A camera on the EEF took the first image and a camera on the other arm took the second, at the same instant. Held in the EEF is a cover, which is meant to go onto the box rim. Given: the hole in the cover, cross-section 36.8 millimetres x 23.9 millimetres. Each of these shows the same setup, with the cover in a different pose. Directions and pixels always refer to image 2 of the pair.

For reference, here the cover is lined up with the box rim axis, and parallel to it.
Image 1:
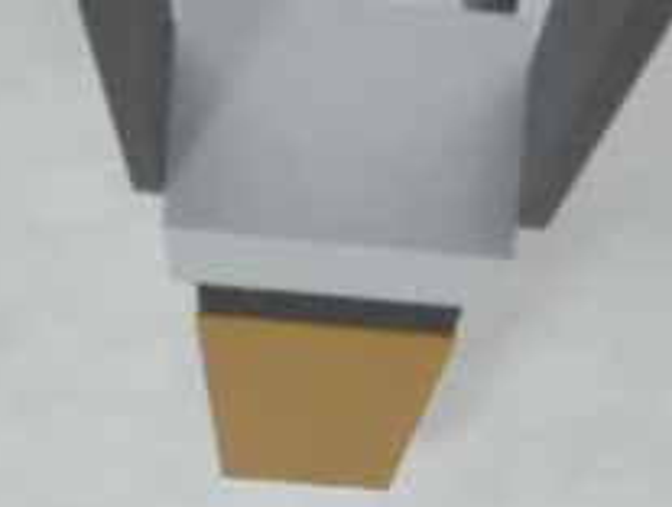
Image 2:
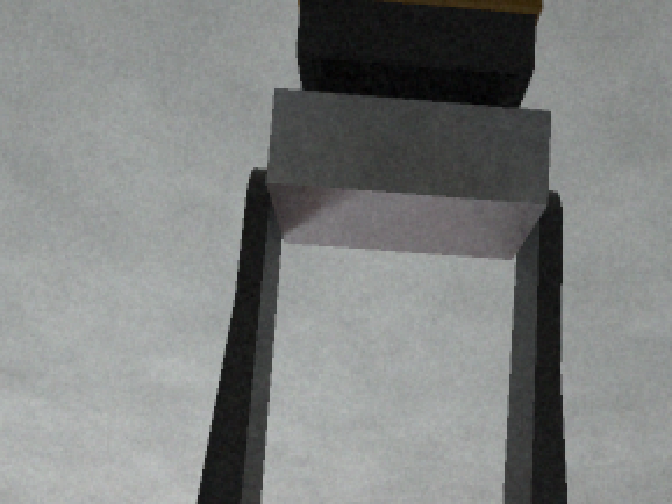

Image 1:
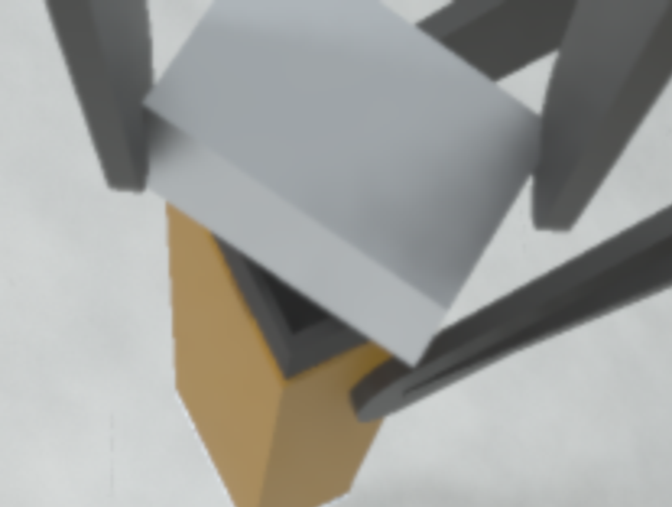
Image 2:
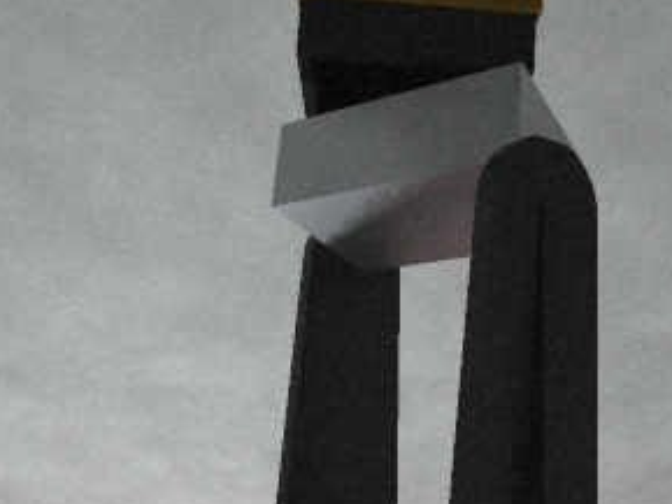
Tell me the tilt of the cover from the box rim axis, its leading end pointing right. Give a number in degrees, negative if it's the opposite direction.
1

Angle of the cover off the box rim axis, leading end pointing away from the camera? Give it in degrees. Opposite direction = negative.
6

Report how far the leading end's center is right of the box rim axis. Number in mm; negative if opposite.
4.1

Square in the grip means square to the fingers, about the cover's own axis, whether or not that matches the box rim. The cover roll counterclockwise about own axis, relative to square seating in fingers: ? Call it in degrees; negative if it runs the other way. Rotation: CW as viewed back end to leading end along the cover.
-26

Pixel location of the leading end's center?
[433, 141]

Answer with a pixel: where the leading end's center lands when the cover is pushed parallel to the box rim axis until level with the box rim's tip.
[436, 98]

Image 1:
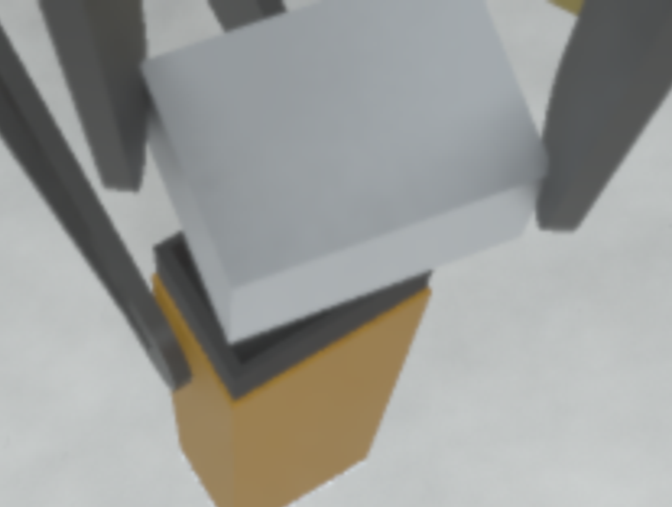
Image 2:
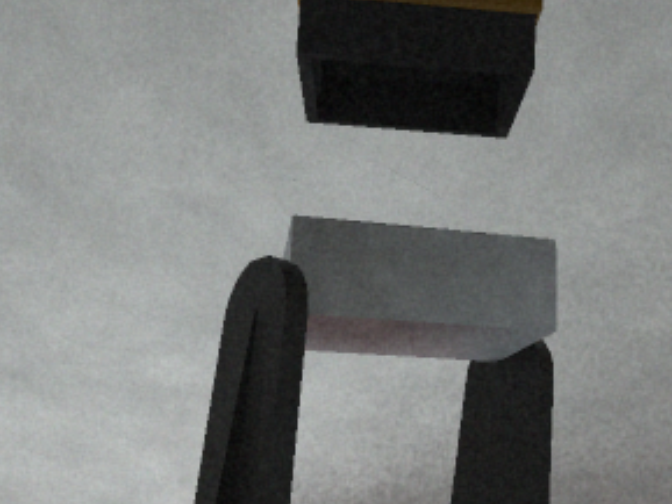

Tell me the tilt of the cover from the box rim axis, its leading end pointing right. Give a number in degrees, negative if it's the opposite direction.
-2

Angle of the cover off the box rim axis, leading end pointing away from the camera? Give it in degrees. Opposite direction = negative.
1

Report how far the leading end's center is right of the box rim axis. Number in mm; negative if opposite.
1.2

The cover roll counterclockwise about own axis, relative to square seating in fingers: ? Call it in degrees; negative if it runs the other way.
27

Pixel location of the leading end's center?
[408, 254]

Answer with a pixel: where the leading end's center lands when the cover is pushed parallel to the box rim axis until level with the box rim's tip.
[417, 113]

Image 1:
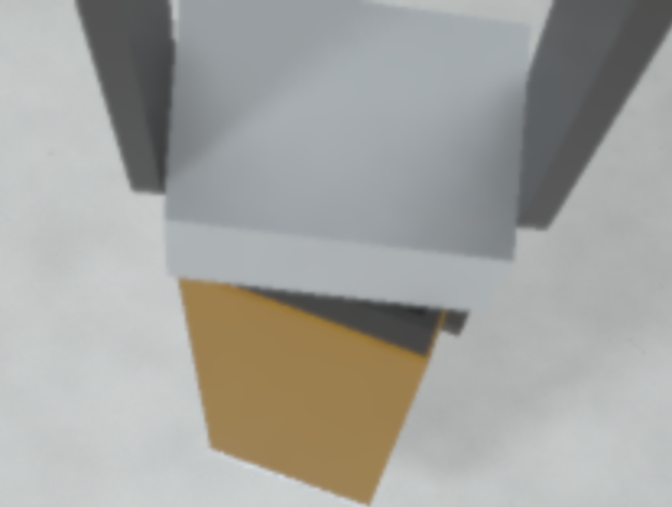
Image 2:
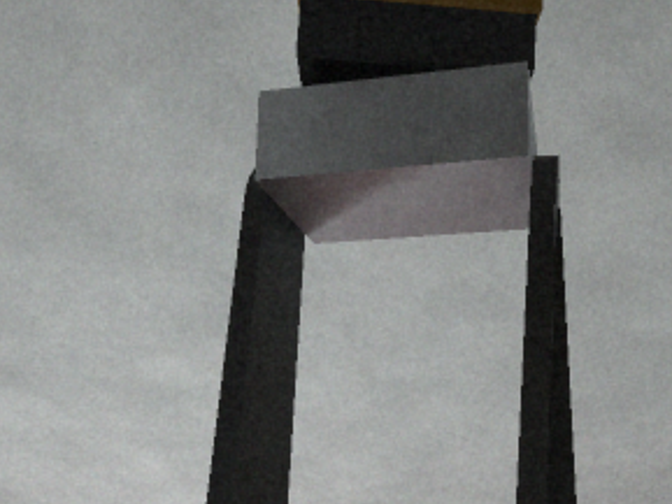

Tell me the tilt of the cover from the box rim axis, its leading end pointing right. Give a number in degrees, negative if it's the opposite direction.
-3

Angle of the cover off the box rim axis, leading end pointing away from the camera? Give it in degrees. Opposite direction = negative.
2

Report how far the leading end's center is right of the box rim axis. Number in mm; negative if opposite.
-0.3

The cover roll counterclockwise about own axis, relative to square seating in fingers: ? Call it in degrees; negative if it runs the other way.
0

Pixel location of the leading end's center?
[407, 121]

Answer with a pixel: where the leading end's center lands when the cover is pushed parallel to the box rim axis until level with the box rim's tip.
[409, 99]

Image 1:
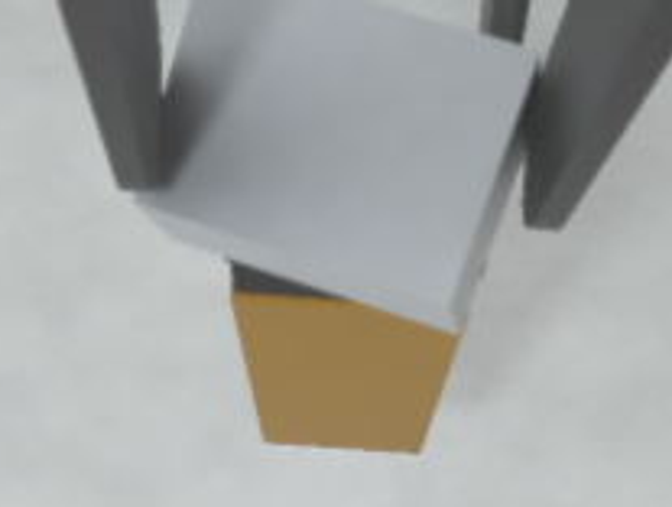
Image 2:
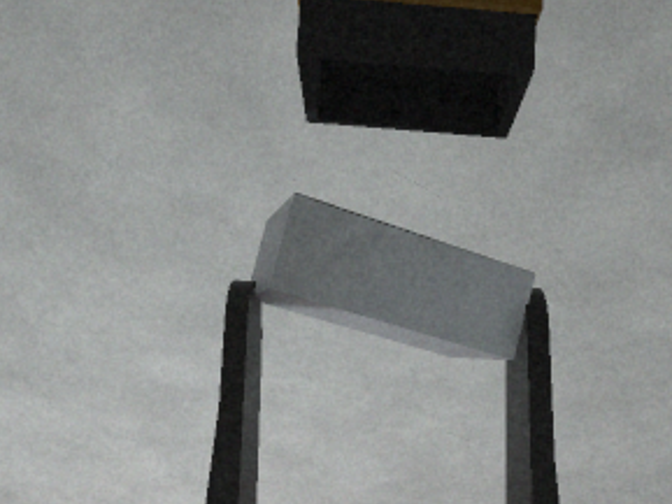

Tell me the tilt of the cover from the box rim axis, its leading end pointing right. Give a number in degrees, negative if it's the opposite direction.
11

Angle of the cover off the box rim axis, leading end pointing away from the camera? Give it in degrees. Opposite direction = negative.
-6

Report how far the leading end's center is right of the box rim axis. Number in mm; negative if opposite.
-1.1

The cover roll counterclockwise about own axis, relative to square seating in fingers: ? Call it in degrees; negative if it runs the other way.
-15

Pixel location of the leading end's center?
[394, 244]

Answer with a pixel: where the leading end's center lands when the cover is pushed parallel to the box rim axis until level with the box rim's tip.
[402, 120]
